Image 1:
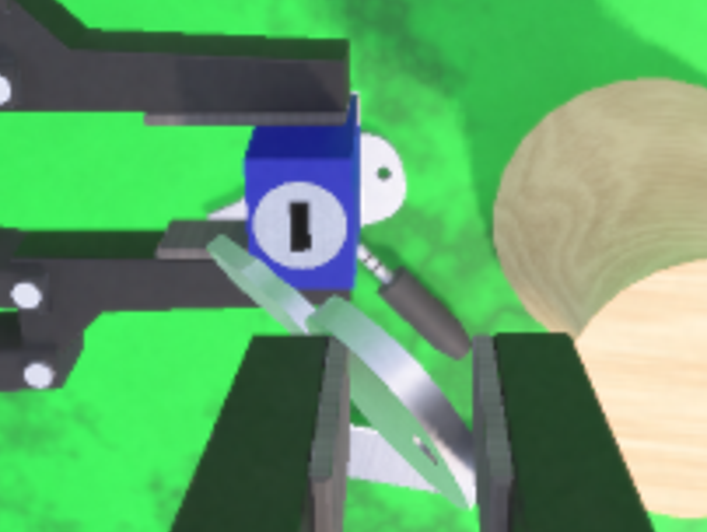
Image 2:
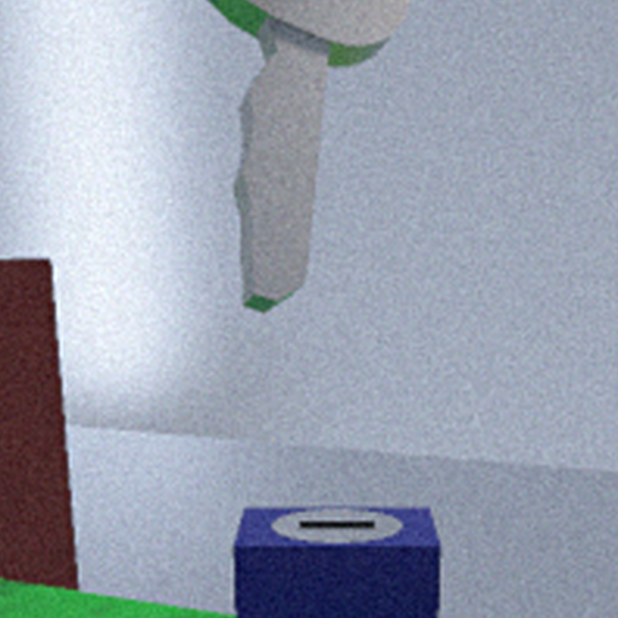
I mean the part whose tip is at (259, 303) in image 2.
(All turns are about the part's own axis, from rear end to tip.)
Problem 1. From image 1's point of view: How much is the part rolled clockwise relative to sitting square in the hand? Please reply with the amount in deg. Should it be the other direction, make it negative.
-24.6
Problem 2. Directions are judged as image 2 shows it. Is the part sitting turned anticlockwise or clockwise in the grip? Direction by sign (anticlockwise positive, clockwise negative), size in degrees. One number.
-24.6
